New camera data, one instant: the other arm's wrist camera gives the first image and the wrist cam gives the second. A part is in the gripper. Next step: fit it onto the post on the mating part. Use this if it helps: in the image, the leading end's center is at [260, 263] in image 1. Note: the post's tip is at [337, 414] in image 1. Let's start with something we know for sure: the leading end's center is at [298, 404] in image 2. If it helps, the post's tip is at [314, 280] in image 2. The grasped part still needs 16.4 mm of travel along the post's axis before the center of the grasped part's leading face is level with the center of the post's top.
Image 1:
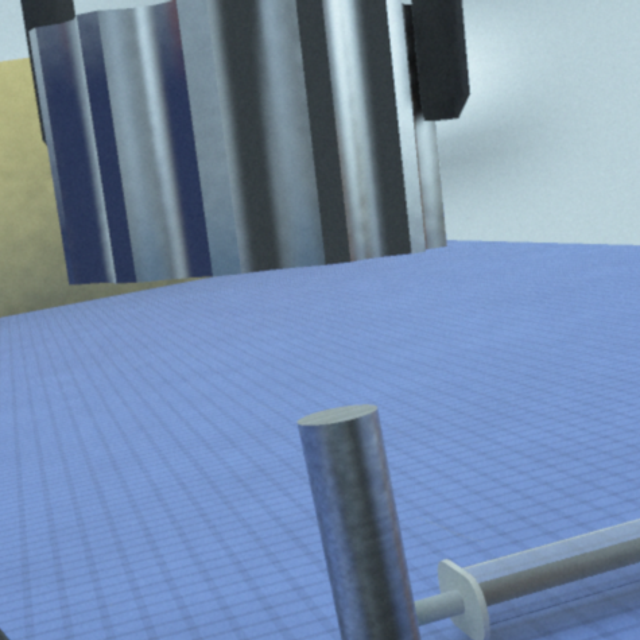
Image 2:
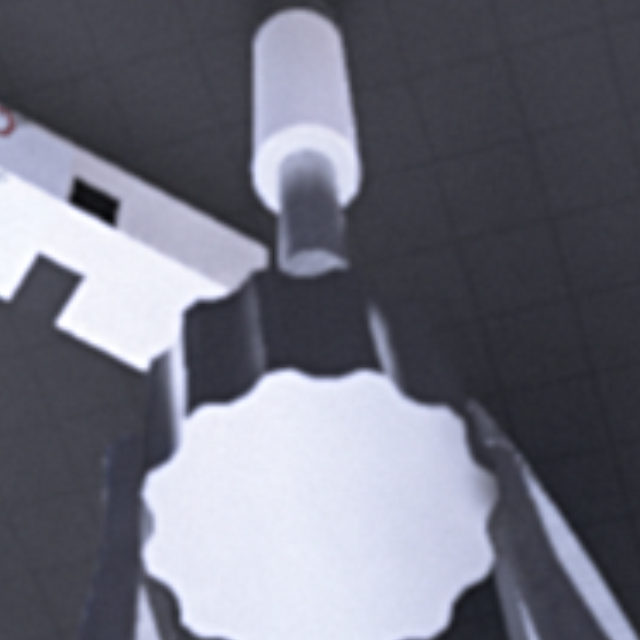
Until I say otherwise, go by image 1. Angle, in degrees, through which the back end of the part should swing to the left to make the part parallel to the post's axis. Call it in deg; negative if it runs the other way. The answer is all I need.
4
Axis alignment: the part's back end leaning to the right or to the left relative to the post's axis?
right
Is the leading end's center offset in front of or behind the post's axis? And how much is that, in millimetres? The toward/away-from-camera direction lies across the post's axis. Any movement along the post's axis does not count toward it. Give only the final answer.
5.0 mm in front
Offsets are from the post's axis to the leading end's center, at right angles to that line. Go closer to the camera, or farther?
Farther.
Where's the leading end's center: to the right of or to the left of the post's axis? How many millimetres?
4.4 mm left
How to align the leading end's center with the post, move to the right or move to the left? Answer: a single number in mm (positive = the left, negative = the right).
-4.4
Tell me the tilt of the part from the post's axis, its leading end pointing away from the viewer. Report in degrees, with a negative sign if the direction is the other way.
-1
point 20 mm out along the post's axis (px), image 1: [298, 215]
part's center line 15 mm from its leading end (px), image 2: [312, 486]
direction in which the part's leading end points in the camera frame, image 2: [0.01, -0.31, 0.95]
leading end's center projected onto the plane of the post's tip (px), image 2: [295, 324]
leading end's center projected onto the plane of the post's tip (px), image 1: [295, 432]
